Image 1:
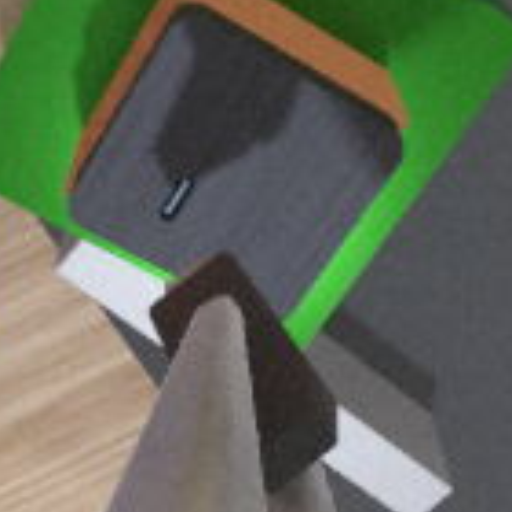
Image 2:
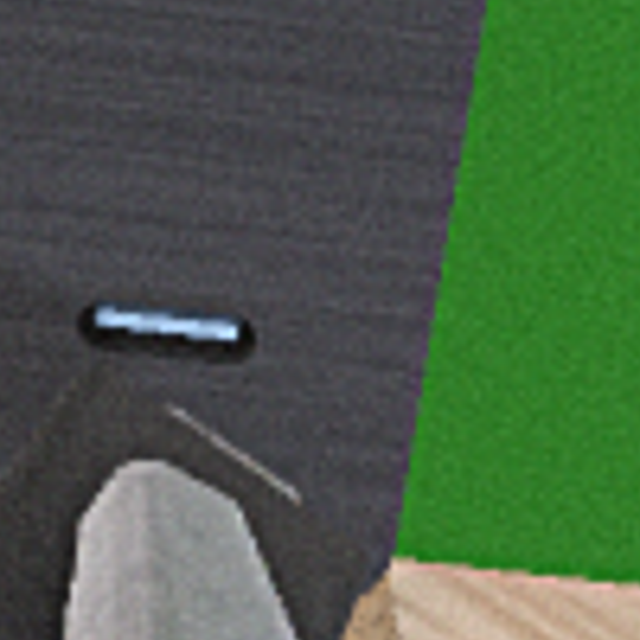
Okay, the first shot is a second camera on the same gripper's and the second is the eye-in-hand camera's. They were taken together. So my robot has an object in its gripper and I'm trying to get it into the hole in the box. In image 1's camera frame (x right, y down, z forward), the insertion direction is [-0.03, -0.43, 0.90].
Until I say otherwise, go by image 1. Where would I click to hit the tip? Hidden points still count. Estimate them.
(188, 275)
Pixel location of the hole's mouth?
(177, 199)
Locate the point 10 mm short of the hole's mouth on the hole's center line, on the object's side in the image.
(174, 227)
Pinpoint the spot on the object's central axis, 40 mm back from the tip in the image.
(271, 421)
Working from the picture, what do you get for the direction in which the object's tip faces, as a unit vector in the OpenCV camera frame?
[-0.29, -0.36, 0.89]
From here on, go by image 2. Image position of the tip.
(218, 468)
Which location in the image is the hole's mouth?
(167, 333)
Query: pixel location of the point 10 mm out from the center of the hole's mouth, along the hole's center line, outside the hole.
(160, 444)
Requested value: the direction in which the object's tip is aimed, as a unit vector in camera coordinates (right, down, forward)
[0.21, -0.25, 0.94]
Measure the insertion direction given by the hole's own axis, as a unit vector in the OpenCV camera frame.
[0.05, -0.46, 0.89]
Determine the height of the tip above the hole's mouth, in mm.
17.8 mm
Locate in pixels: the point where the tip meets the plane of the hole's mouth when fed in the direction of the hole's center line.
(225, 266)
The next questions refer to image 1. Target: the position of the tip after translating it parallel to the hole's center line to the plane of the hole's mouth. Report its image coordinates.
(191, 221)
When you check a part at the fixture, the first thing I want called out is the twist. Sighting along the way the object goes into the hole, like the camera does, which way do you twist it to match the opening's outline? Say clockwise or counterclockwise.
counterclockwise
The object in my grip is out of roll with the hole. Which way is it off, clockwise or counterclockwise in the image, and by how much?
Clockwise, by 26°.
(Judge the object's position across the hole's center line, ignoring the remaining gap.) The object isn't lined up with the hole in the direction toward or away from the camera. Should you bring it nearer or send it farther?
Nearer
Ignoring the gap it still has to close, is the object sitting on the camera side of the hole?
No
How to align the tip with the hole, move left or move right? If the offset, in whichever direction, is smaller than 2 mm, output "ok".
left
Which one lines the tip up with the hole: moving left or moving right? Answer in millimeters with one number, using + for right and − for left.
-2.5
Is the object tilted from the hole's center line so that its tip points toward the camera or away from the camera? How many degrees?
away, 5°
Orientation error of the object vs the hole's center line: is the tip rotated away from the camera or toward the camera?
away
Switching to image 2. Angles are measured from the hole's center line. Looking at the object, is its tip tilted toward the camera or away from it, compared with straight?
away
